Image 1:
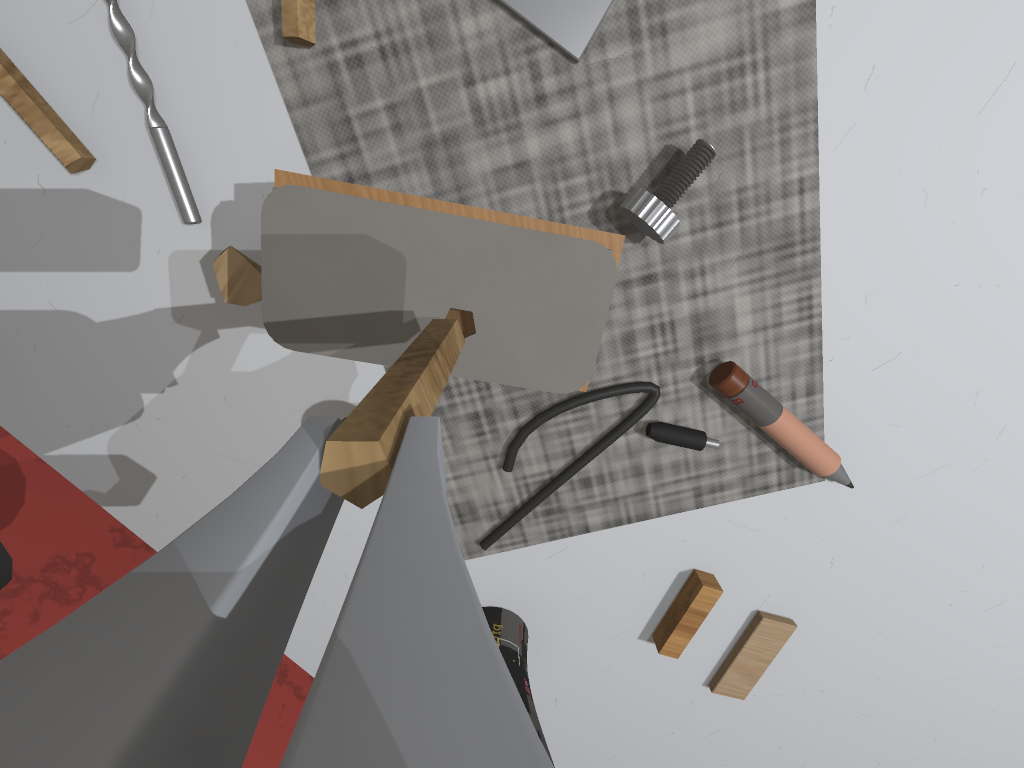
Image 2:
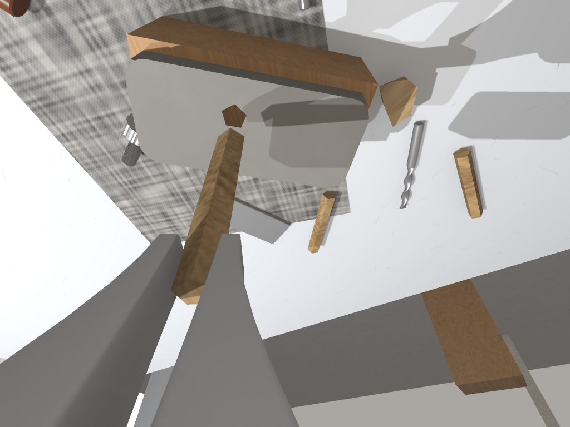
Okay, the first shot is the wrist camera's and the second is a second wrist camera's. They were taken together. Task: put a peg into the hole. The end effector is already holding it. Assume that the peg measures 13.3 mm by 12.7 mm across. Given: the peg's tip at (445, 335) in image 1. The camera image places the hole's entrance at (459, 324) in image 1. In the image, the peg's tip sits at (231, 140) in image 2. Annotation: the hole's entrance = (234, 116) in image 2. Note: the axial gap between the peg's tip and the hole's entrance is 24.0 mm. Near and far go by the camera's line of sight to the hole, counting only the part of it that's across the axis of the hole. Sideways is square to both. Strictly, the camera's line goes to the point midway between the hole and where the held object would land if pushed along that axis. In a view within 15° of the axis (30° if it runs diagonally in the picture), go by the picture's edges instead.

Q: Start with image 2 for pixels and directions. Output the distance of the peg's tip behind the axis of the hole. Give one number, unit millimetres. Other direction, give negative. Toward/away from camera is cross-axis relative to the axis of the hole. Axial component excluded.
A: 0.6
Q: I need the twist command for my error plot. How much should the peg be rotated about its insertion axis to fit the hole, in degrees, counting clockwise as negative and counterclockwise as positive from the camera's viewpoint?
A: -10°
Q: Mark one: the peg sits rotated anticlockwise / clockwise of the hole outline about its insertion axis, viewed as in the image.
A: anticlockwise
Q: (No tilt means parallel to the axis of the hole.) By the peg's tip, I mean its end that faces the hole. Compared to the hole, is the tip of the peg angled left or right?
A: Left.
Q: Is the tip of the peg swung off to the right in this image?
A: No.
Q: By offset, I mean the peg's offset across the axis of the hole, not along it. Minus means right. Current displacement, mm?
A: -2.8 mm
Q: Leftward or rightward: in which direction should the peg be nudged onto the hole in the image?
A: Leftward
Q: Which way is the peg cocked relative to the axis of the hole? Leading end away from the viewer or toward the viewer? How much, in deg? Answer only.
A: 1° away
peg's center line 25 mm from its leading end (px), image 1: (431, 357)
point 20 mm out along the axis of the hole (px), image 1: (454, 337)
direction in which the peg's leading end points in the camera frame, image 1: [0.03, -0.35, 0.94]
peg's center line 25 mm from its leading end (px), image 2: (225, 168)
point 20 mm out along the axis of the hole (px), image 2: (228, 133)
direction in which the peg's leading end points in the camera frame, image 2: [-0.03, -0.68, 0.73]
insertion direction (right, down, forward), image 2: [0.02, -0.69, 0.73]
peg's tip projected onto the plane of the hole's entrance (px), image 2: (238, 119)
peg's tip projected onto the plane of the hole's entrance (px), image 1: (453, 320)
